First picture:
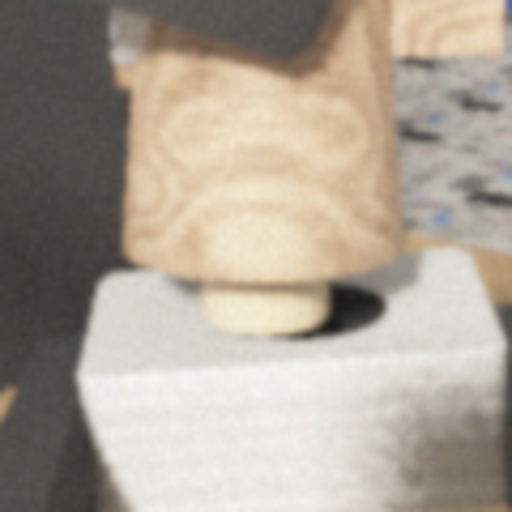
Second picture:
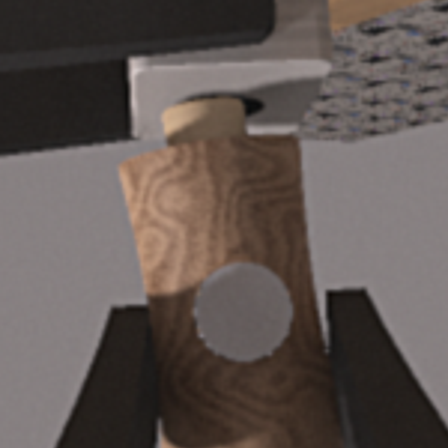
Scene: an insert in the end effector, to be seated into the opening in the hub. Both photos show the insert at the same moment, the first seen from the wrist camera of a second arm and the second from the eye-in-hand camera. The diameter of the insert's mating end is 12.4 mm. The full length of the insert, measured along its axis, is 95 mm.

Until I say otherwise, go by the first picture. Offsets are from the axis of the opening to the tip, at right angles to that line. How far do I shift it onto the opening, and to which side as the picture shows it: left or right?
5 mm to the right

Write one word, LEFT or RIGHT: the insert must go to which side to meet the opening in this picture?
RIGHT

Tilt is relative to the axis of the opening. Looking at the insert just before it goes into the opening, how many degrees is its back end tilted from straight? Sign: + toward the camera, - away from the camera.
-5.1°

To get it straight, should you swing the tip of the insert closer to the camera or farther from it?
farther

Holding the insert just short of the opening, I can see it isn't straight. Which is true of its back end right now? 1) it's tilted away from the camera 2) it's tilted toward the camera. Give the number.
1

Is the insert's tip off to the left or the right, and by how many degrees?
The left, 3.9°

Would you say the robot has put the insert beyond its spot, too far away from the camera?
No

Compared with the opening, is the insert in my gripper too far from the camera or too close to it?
It's too close to the camera.

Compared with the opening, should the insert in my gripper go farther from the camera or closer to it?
It should go farther from the camera.
